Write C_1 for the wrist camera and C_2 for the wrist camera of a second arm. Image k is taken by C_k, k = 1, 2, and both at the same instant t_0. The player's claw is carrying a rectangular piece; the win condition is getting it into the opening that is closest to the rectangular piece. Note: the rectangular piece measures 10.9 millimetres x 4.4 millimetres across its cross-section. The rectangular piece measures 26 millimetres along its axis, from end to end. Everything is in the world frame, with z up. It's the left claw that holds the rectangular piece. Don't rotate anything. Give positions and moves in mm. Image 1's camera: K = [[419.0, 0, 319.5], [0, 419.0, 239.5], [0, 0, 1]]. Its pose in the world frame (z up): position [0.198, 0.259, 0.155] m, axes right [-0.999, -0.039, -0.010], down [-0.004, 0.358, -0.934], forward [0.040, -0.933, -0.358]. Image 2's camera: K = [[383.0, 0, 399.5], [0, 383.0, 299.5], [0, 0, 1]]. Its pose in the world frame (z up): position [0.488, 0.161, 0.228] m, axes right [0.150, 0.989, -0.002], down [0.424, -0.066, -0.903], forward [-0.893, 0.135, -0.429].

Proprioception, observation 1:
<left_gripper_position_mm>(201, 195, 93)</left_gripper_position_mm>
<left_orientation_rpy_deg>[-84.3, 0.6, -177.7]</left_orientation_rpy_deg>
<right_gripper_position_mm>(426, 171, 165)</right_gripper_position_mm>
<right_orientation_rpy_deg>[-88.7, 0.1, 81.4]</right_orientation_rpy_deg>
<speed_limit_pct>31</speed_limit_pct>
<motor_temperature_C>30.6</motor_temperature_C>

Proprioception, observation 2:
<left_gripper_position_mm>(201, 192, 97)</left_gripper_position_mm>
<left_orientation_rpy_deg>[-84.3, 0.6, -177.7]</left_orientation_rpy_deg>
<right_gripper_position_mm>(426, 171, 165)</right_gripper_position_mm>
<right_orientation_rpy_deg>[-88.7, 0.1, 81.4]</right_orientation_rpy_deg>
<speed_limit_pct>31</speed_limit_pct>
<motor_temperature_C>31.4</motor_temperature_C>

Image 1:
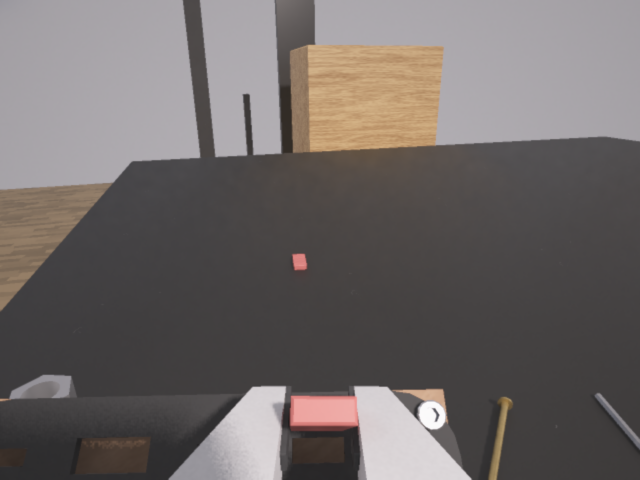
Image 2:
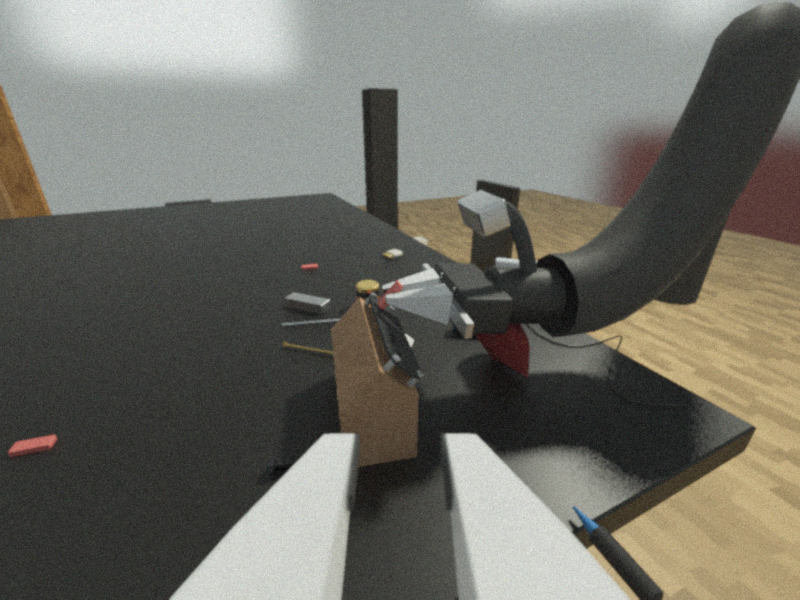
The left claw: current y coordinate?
192
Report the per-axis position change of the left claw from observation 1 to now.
(0, -3, 4)
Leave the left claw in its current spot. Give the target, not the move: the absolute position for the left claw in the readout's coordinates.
(201, 192, 97)
